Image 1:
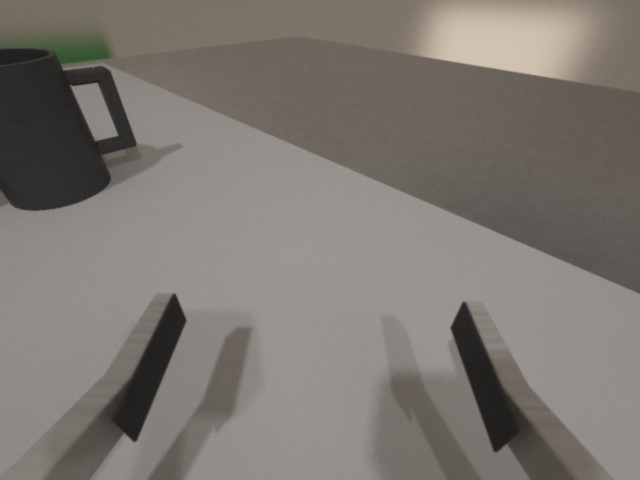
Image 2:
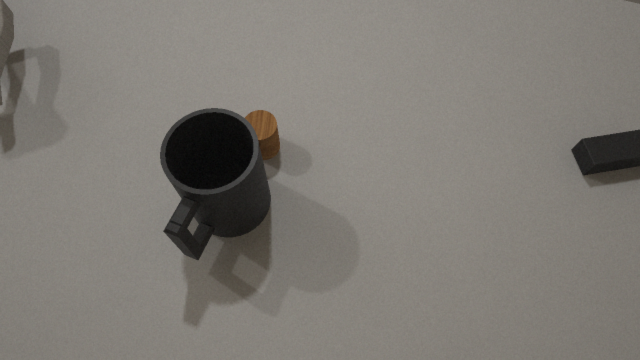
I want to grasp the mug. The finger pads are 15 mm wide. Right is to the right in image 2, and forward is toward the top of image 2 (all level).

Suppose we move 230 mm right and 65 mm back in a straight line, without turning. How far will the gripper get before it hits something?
About 182 mm
